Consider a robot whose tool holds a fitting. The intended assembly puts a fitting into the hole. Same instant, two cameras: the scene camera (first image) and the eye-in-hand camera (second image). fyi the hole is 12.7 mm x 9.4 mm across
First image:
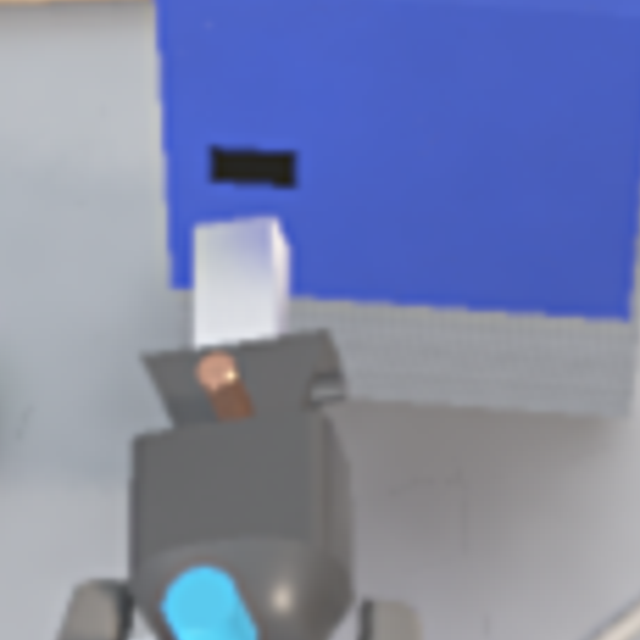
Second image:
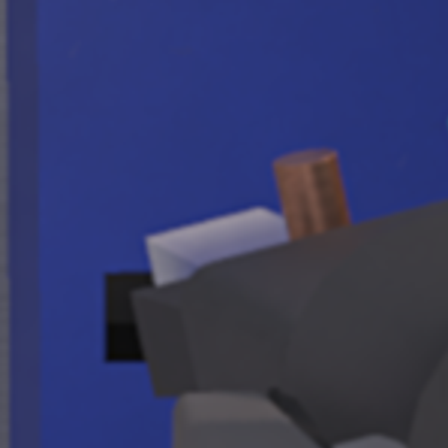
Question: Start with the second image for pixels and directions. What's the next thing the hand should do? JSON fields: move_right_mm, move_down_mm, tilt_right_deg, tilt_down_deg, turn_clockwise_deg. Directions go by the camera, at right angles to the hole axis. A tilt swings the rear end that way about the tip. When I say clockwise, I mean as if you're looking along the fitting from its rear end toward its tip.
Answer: {"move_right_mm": -0.2, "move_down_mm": 8.6, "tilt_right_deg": -6, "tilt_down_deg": 0, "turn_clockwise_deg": 13}
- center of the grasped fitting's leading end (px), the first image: [241, 235]
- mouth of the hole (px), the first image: [252, 167]
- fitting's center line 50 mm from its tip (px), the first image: [241, 559]
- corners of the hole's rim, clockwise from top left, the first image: [207, 145], [296, 151], [297, 189], [209, 183]
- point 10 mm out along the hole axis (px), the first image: [245, 225]
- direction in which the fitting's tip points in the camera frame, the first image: [-0.03, -0.75, 0.67]
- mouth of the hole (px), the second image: [166, 317]
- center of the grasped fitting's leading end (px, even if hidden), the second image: [210, 263]
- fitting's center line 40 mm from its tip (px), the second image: [398, 360]
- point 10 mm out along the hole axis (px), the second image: [188, 338]
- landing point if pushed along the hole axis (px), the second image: [169, 232]
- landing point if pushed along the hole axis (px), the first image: [254, 132]

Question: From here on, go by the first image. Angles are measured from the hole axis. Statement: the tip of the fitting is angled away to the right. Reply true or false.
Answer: false
